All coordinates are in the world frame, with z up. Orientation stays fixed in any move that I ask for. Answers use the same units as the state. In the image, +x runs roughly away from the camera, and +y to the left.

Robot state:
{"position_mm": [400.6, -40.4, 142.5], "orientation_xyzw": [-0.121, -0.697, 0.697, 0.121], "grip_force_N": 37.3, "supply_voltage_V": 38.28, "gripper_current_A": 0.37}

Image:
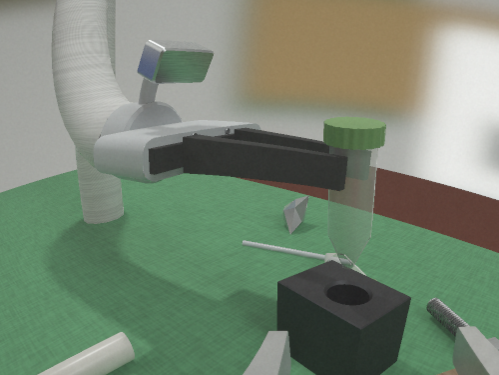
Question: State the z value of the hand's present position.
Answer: 142.5
